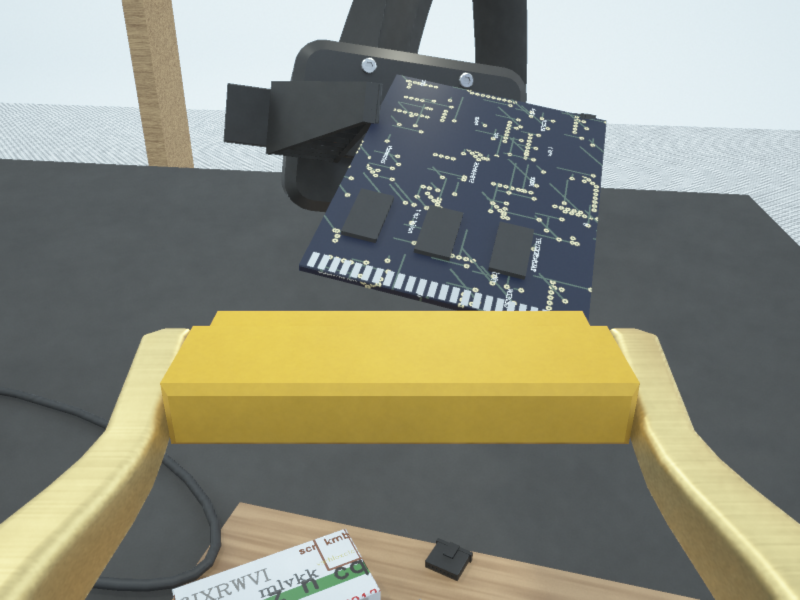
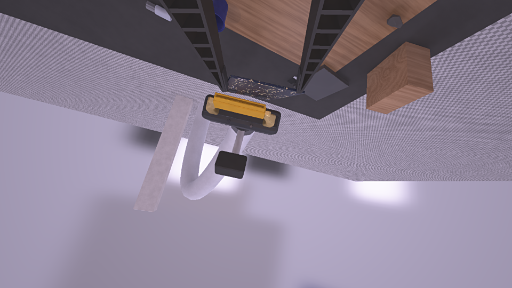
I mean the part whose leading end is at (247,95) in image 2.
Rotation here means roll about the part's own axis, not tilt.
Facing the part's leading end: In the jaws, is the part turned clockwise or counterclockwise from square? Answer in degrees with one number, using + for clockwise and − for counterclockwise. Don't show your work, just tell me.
-7
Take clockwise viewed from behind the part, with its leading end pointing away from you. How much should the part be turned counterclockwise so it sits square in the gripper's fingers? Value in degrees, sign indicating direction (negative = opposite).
7
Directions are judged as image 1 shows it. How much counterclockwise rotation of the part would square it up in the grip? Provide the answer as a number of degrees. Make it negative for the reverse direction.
-7
